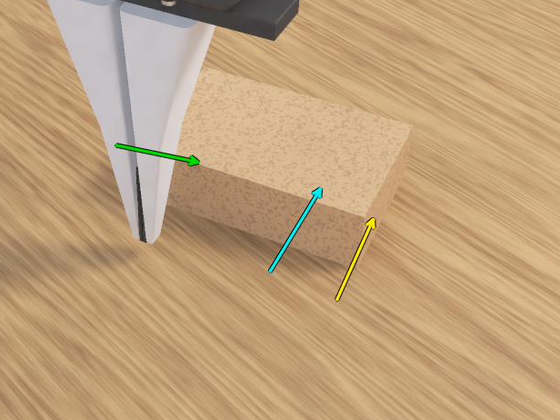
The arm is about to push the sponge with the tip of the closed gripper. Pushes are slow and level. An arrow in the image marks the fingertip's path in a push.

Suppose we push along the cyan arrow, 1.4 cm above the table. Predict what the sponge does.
It slides, and turns counterclockwise by about 20° (seen from above).
